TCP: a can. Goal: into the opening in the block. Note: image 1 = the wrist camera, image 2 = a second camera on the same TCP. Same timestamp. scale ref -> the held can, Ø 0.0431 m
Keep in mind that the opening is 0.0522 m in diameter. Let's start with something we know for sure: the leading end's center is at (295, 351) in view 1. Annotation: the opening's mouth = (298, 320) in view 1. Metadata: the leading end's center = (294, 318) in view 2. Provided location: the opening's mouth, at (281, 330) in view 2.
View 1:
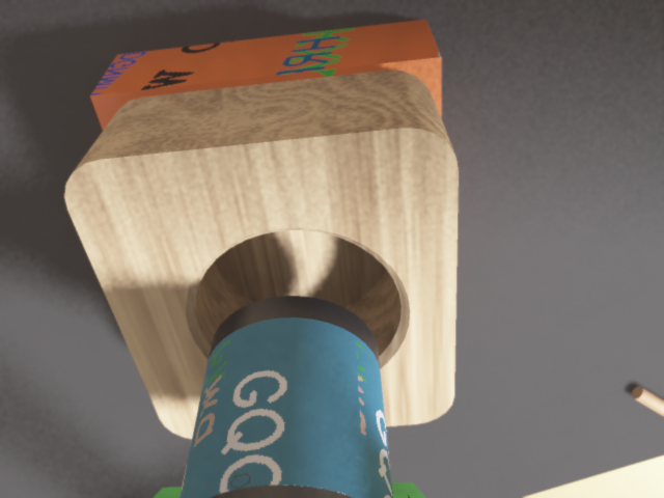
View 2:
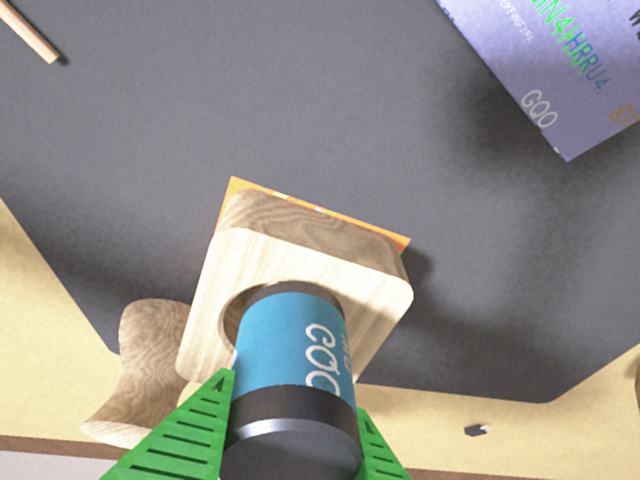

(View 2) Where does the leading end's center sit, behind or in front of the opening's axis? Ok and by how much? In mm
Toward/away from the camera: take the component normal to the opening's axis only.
9.0 mm in front
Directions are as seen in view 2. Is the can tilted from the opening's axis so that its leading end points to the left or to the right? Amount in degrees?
1 degree left
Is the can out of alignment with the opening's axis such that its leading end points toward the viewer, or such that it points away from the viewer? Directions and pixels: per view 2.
Away
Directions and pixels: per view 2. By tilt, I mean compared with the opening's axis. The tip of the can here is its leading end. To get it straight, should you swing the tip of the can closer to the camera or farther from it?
closer
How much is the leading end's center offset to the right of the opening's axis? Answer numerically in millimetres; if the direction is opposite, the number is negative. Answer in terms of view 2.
4.9
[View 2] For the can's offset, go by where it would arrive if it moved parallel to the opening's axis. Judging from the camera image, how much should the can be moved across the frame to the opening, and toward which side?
4.9 mm toward the left
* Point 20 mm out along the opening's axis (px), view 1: (295, 381)
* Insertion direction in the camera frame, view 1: [-0.01, -0.59, 0.81]
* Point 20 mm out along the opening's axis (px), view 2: (278, 368)
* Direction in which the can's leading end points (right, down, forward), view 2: [-0.03, -0.51, 0.86]
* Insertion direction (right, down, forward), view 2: [-0.02, -0.54, 0.84]
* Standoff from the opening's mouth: 0.8 mm
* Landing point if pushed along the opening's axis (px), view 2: (294, 316)
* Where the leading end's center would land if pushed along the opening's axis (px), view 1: (295, 349)
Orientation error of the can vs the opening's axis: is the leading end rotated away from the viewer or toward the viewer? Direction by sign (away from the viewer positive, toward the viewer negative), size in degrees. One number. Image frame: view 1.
-2
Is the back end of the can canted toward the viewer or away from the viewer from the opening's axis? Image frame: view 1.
Away
